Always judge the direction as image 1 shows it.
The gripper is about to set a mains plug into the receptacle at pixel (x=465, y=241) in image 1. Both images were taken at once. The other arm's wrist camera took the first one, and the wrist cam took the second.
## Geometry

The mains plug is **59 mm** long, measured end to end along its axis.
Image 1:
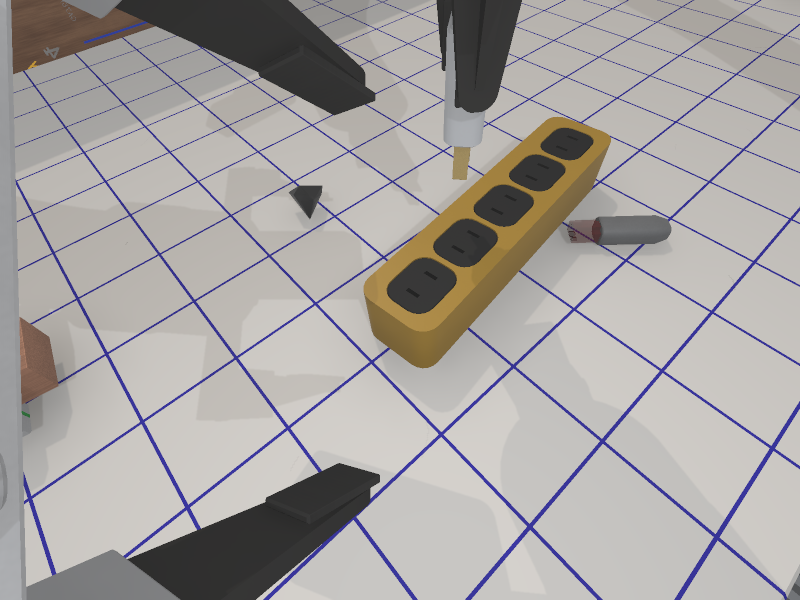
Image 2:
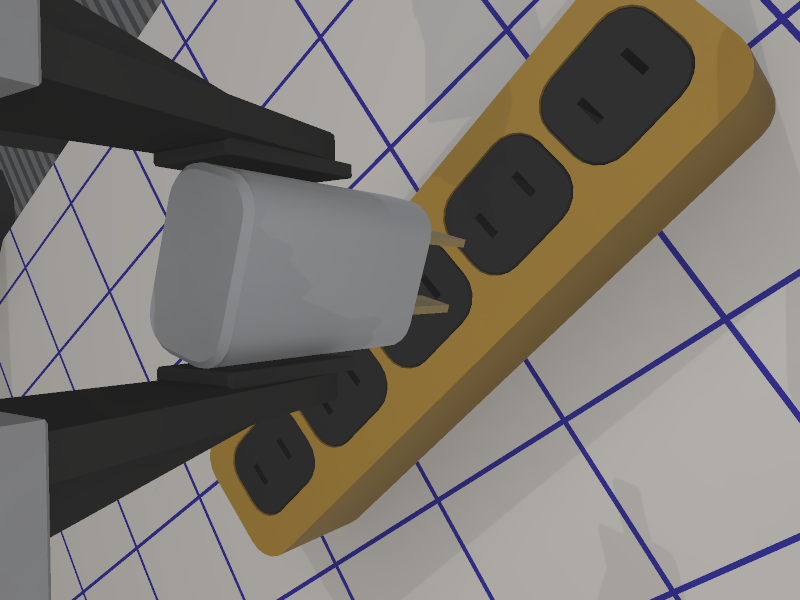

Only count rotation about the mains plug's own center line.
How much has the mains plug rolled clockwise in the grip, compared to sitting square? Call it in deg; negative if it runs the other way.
17
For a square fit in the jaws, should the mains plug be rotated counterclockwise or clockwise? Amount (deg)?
Counterclockwise, 17 degrees
